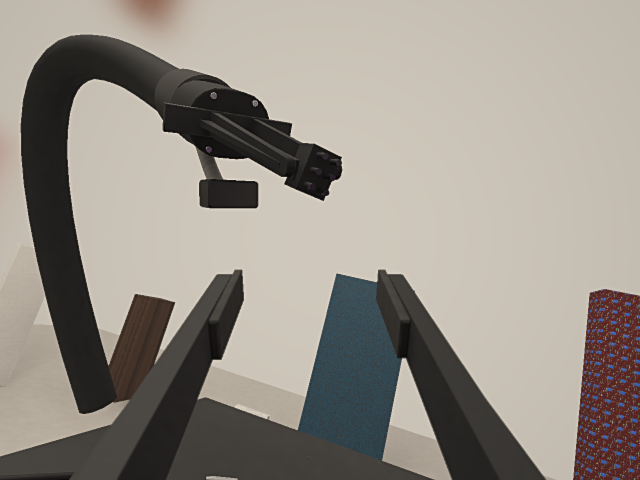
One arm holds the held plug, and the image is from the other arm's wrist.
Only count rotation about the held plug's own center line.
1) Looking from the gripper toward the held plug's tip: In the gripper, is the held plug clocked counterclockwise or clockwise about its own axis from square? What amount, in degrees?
18° counterclockwise
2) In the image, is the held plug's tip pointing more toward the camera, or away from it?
toward
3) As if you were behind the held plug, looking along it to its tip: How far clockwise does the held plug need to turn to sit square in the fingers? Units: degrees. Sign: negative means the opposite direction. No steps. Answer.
18
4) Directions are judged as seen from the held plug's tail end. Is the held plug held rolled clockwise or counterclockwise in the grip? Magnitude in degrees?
18° counterclockwise
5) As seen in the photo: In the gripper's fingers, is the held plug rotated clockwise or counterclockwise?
clockwise
